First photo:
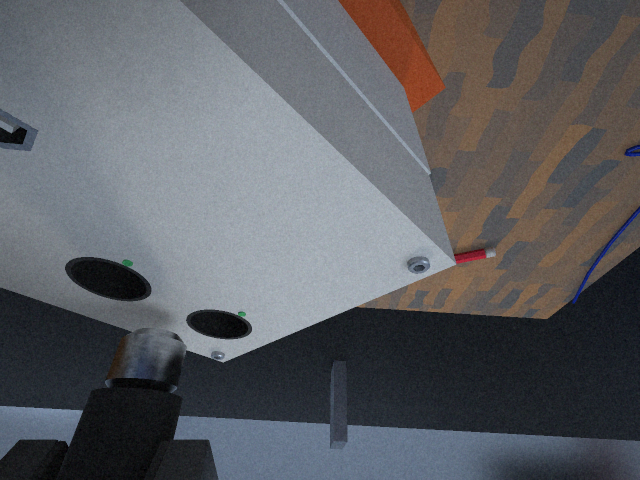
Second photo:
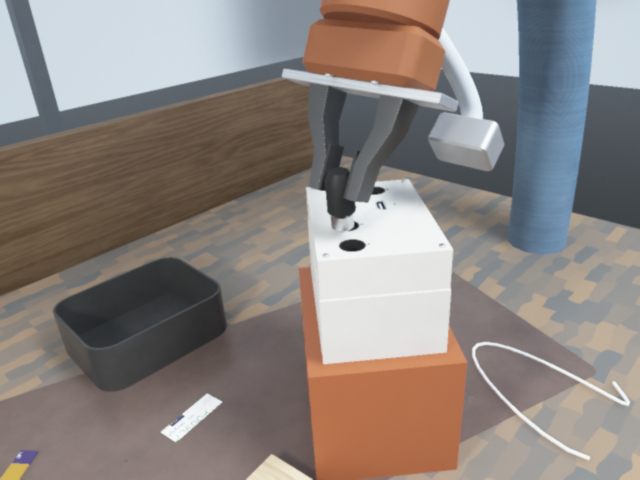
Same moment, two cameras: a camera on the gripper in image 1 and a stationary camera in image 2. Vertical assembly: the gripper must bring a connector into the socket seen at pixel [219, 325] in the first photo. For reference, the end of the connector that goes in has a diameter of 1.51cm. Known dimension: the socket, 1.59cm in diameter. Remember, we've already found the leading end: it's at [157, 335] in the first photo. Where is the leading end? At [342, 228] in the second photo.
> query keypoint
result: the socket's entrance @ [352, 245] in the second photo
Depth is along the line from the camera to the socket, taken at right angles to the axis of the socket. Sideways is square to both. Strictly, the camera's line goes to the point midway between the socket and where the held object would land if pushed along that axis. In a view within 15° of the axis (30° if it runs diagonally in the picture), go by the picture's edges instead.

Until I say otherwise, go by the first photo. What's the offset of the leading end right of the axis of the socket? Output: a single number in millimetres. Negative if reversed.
-14
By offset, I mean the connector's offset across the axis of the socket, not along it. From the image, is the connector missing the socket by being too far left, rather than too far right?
Yes
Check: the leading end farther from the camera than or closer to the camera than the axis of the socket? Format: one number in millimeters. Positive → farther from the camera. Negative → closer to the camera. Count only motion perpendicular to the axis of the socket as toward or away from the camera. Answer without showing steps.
-1
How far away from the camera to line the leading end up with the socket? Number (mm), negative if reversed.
1
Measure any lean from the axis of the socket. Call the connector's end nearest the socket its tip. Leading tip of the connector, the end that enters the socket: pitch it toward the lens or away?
Away
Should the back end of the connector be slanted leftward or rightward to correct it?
It should be slanted leftward.
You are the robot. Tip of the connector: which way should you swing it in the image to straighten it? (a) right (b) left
a
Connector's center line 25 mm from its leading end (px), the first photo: [120, 455]
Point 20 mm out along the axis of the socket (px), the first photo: [199, 403]
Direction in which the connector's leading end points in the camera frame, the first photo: [0.00, -0.81, 0.59]
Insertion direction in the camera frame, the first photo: [0.04, -0.75, 0.66]
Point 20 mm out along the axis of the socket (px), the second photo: [351, 217]
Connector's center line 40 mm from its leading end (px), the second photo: [339, 174]
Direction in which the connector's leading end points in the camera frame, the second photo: [0.08, 0.84, 0.54]
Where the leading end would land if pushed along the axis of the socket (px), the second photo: [343, 236]
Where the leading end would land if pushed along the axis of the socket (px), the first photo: [166, 312]
